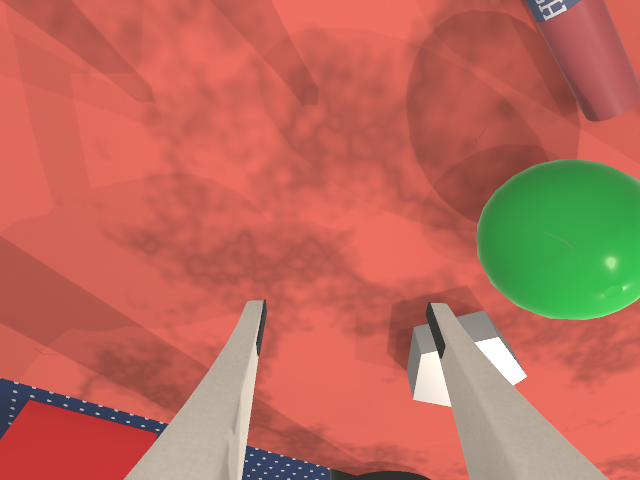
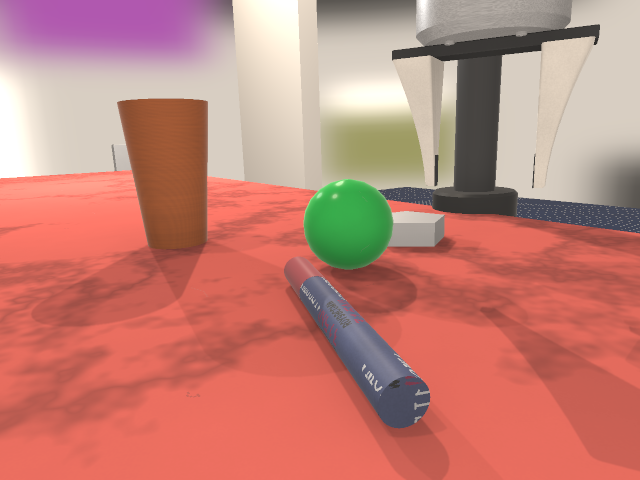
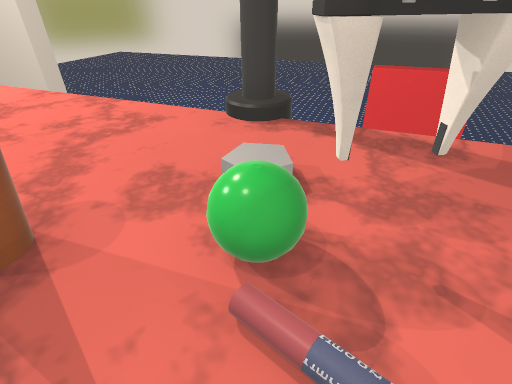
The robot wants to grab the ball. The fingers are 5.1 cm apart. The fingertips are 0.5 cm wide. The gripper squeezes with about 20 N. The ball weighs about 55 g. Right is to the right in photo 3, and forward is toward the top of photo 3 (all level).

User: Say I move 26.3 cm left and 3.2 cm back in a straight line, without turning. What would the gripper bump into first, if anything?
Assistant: The ball
